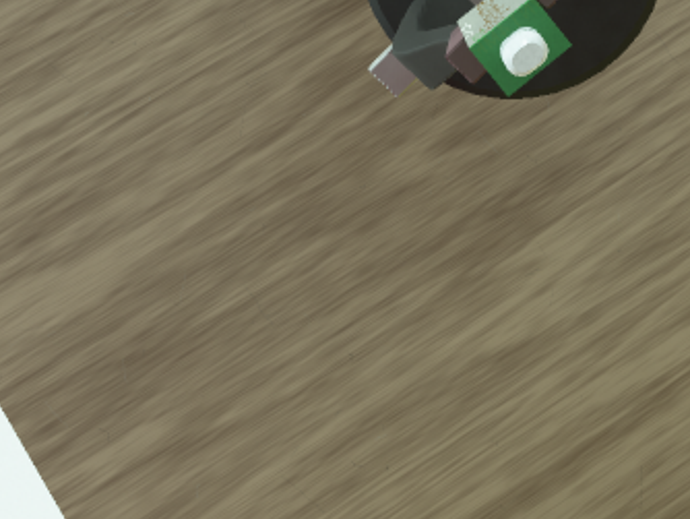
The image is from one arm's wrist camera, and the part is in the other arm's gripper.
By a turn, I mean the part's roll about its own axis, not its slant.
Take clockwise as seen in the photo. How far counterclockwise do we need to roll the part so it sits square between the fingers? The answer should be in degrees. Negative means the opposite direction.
+8
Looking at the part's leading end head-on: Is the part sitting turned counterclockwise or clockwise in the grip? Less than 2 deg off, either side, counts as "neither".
Clockwise
